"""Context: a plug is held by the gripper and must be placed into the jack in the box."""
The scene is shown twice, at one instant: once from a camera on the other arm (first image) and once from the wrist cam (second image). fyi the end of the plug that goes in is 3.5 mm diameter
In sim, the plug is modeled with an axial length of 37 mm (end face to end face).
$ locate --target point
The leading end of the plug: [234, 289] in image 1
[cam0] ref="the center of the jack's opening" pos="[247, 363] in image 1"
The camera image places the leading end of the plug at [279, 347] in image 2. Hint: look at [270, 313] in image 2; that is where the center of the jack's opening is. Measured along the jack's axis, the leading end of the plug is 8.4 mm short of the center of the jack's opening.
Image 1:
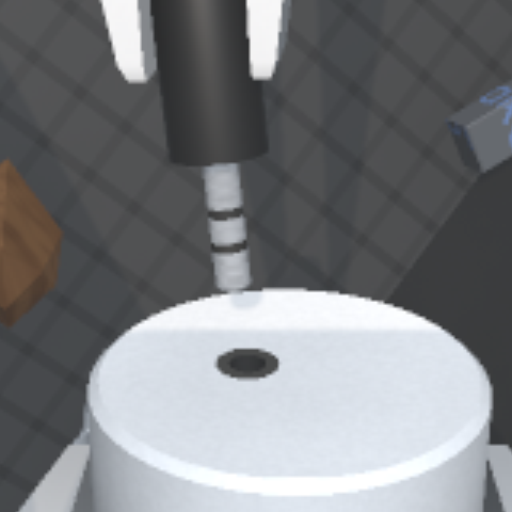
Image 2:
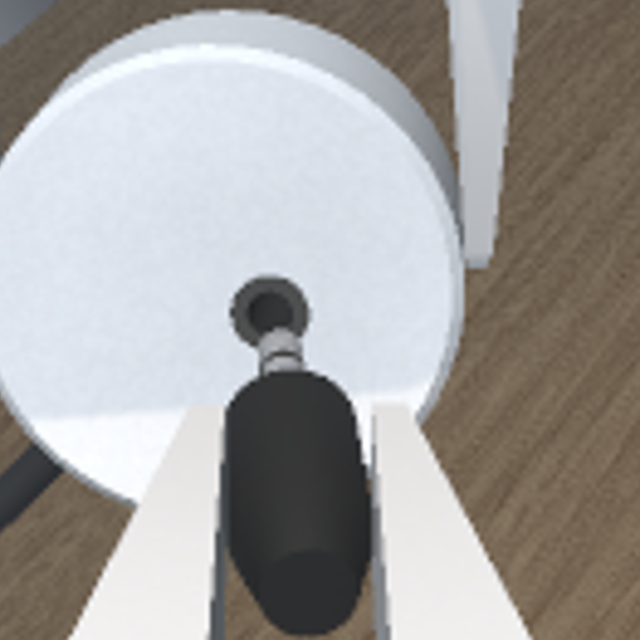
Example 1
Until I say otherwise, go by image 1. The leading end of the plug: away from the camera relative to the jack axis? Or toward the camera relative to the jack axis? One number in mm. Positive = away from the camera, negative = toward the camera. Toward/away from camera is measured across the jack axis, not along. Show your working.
Image 1: leading end at [234, 289], jack at [247, 363]
Image 2: leading end at [279, 347], jack at [270, 313]
Let g be the gap along the axis, d the offset away from image 1's camera, and s the offset to the right in image 1
s ≈ -1.4 mm
In image 1 it looks 7.5 mm out along the axis: 0.88 g + 0.48 d = 7.5
In image 2 it looks 2.3 mm out along the axis: 0.3 g + 0.89 d + 0.34 s = 2.3
Solving: g = 8.4 mm, d = 0.3 mm
Final answer: +0.3
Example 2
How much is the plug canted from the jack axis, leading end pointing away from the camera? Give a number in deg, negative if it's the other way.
-9
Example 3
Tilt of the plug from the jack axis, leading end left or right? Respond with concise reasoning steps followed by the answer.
Leading end at [234, 289]
20 mm back along its center line: [212, 93]
If it were straight, that would be at [235, 100]
The difference has a component of 23.1 px left
At about 10.4 px/mm, that's 23.1 / 10.4 = 2.2 mm
Its tail end leans asin(2.2 / 20) = 6° that way, so its leading end points right
Final answer: Right
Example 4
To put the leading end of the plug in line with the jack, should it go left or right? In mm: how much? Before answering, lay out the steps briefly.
Leading end at [234, 289], jack at [247, 363]
Gap along the axis ≈ 8.4 mm
Pushed straight in, it lands at [233, 362]
Its miss has a component of 13.7 px left
Scale that way ≈ 9.73 px/mm
Offset = 13.7 / 9.73 = 1.4 mm
Final answer: Right, 1.4 mm
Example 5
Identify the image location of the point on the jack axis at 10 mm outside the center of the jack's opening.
[248, 276]
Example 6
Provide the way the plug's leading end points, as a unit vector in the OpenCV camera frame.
[0.10, 0.96, 0.28]
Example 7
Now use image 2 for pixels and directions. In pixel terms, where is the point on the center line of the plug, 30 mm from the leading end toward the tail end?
[302, 542]
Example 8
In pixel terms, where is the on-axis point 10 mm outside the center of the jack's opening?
[259, 350]
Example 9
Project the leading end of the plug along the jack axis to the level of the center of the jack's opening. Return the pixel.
[287, 316]
